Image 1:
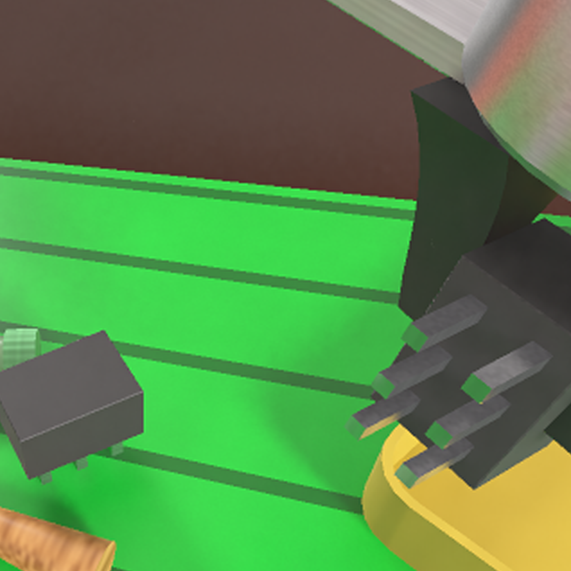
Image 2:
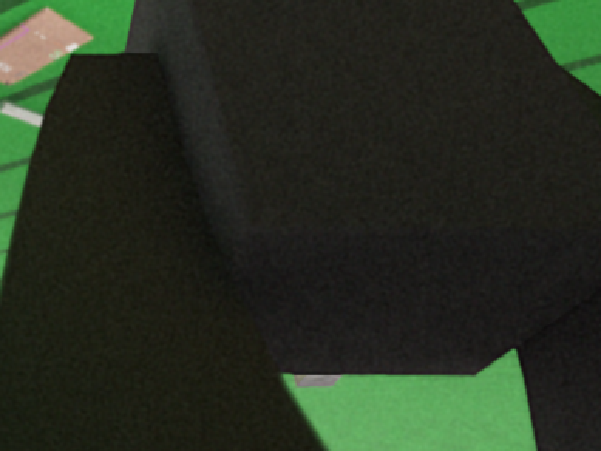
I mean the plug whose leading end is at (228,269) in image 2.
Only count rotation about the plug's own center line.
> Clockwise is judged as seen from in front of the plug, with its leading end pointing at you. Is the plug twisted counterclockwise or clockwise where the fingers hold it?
Counterclockwise
